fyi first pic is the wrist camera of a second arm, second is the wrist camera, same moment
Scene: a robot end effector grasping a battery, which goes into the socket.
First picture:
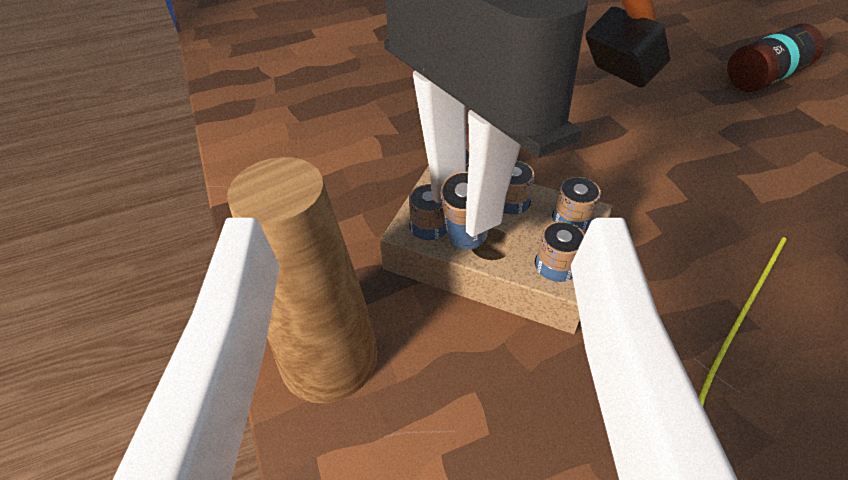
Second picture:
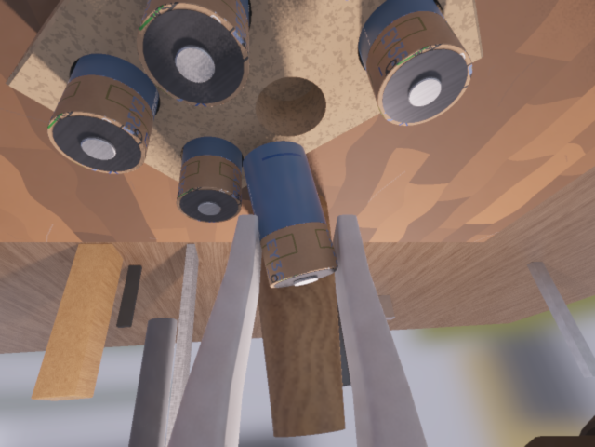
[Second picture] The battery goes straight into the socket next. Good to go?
Not yet. Swing the battery's rear end 9° left and 13° closer to the camera, pivoting on its tip. Move the battery 8.7 mm right and 13.3 mm closer to the camera. Then guide it straight in.
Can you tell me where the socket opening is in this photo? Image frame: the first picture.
(490, 243)
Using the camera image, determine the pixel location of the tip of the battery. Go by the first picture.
(467, 231)
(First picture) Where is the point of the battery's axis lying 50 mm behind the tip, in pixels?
(463, 190)
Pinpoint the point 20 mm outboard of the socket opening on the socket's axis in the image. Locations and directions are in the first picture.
(493, 223)
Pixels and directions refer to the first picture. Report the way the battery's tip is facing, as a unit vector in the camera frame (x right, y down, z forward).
[0.12, 0.45, 0.88]
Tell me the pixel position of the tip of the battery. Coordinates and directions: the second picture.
(273, 159)
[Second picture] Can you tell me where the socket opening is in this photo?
(291, 109)
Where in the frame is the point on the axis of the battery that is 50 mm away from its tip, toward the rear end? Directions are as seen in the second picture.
(305, 278)
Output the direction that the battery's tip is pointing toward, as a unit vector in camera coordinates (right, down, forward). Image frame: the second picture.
[-0.25, -0.92, 0.30]
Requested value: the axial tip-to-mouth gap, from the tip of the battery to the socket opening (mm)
12.8 mm
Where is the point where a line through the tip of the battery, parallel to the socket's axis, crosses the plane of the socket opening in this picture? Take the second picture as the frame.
(272, 137)
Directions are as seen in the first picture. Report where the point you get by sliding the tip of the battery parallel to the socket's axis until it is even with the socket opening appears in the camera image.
(466, 244)
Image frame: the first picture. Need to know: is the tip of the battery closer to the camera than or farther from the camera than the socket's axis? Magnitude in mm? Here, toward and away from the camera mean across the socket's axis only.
closer, 2.3 mm
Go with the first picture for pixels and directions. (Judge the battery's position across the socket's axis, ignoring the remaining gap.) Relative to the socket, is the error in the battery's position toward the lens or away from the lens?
Toward the lens
